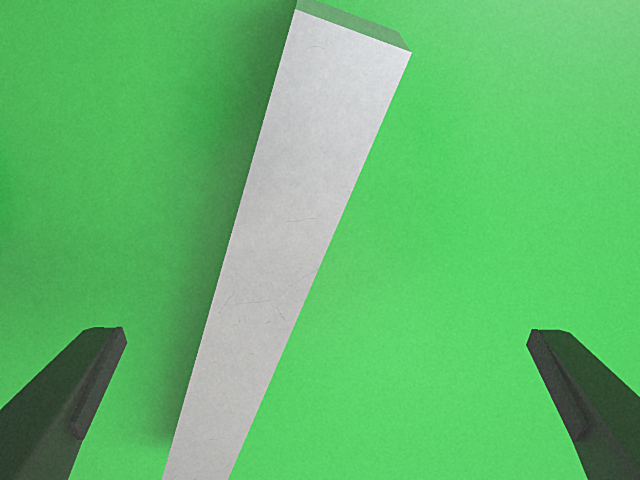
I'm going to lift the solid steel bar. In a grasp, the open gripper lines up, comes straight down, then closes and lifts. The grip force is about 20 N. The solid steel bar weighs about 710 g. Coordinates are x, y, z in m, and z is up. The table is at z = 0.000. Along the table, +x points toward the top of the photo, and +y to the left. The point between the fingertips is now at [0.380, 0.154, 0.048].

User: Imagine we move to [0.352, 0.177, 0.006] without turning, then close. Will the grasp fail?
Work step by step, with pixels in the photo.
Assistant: Open fingertips: [117, 298] and [385, 299]
Their height above the table: 0.006 m
Way in: clear.
The fingers overlap it by 0.015 m from their tips.
Width at the pads: 0.026 m
Once gripped, the pads press on it about 20° from head-on.
Weight: about 710 g
Center of mass: [250, 312], 0.002 m horizontally from the middle of where it's gripped
The pads can hold that.
Answer: No

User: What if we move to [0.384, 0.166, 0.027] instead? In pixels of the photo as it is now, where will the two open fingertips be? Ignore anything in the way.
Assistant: [102, 256] and [451, 258]

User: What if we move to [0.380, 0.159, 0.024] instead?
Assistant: [136, 263] and [471, 265]
